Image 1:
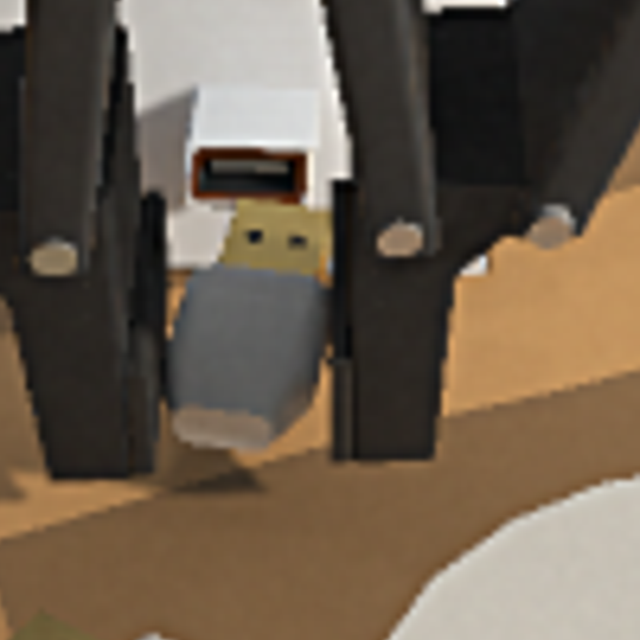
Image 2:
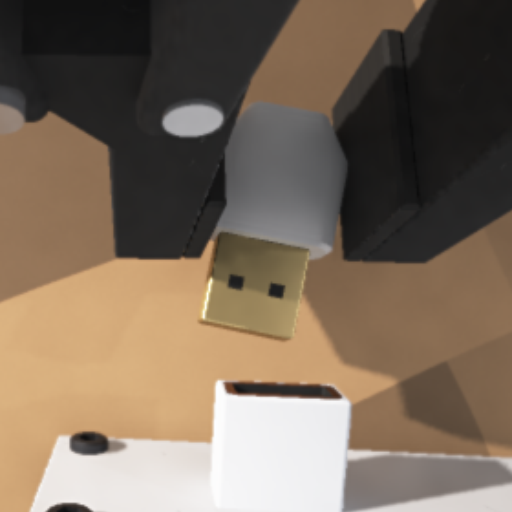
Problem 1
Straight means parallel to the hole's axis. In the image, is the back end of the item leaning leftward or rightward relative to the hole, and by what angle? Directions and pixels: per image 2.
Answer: Rightward, 7.0°

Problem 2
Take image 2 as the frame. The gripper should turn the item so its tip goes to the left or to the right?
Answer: So the tip goes to the right.

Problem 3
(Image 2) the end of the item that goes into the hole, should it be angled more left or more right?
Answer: right

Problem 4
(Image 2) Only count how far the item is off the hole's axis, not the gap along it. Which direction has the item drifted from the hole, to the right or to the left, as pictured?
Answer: It has drifted to the left.

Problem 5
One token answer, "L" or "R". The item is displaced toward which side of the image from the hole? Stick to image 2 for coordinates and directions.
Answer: L

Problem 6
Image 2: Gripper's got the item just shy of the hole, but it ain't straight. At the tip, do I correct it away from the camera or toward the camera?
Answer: Away

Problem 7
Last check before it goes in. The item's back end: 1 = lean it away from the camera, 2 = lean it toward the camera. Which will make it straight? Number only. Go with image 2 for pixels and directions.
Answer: 2
